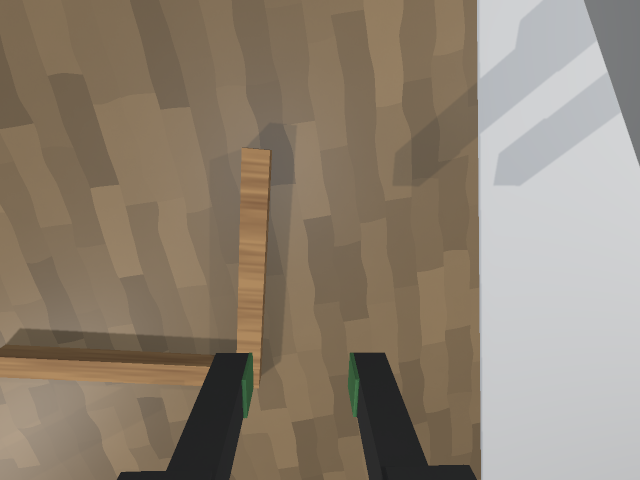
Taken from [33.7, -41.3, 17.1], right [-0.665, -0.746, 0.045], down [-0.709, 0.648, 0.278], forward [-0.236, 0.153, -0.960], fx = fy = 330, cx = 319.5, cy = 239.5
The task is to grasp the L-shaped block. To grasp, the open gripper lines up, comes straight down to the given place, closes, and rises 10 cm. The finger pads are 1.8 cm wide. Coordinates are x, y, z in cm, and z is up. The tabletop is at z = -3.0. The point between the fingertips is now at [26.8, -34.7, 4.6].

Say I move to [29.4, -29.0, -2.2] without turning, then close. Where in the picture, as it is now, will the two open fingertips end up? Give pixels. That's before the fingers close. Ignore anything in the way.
[177, 327] and [242, 327]

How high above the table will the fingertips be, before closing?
0.8 cm

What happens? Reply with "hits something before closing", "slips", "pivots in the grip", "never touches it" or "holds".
hits something before closing
